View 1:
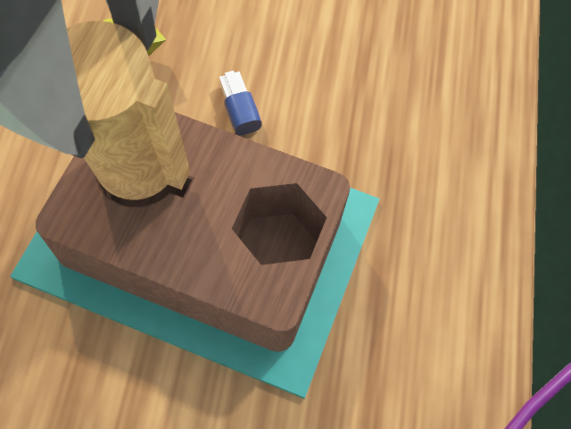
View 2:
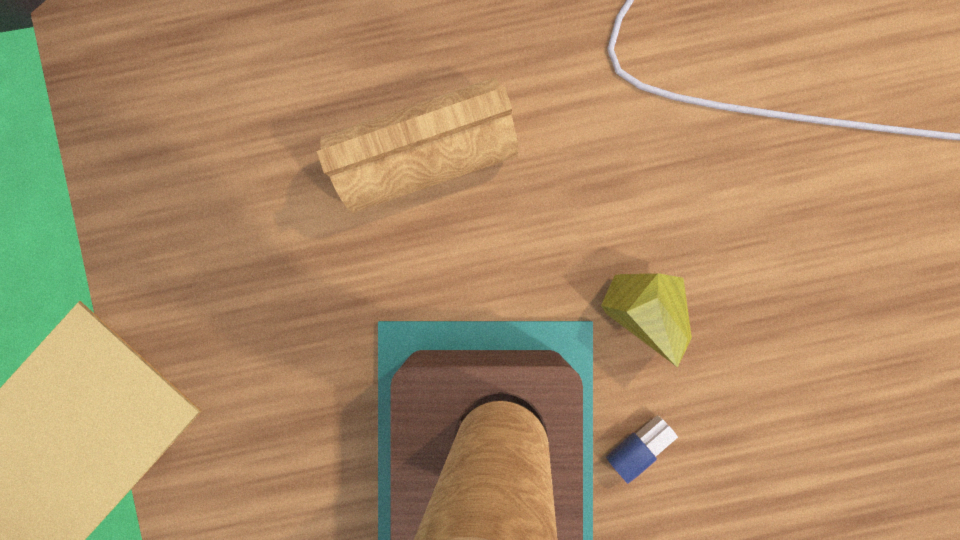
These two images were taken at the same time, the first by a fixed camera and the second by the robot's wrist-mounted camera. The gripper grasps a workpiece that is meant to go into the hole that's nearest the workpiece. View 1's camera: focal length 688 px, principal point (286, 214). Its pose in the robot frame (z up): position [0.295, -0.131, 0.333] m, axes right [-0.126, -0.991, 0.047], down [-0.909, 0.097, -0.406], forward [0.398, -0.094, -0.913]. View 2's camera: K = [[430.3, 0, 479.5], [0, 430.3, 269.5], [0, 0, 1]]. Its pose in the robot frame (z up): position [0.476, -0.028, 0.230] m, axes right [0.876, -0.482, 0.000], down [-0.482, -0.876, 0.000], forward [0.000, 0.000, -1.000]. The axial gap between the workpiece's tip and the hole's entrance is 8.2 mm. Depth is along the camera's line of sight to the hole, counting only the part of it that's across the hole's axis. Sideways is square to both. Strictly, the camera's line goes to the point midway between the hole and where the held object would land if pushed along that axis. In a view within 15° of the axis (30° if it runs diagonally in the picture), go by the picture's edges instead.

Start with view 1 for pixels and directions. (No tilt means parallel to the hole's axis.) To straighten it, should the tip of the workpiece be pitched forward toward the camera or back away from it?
The tip should be pitched forward toward the camera.
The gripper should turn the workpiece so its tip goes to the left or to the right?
So the tip goes to the left.
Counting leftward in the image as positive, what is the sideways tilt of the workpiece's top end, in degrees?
3°
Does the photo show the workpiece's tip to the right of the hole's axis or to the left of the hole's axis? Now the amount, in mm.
0.0 mm
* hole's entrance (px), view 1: (138, 168)
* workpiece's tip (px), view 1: (135, 160)
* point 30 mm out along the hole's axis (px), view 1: (127, 135)
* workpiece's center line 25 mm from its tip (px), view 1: (125, 138)
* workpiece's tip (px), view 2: (501, 446)
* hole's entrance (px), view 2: (500, 438)
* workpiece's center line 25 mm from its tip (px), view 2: (497, 479)
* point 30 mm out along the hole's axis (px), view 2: (504, 472)
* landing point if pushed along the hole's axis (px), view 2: (500, 438)
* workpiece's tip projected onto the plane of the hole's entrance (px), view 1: (138, 168)
